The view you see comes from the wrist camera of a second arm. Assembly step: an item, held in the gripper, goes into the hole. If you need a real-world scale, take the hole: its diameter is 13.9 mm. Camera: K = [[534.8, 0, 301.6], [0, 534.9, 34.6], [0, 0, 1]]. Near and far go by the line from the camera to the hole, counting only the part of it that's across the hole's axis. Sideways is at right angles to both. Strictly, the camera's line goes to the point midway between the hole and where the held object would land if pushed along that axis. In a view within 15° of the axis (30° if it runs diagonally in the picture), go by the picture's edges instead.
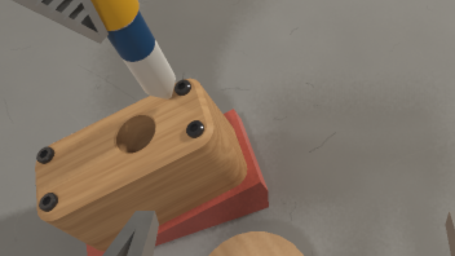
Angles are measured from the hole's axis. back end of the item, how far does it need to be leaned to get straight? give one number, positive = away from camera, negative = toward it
+10°
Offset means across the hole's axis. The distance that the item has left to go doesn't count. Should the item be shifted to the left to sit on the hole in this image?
Yes
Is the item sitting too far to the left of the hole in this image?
No
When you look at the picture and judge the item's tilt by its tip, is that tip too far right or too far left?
The tip is too far left.
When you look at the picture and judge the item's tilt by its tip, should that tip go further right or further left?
The tip should go further right.
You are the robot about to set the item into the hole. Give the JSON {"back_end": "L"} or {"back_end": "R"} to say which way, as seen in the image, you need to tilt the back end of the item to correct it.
{"back_end": "L"}
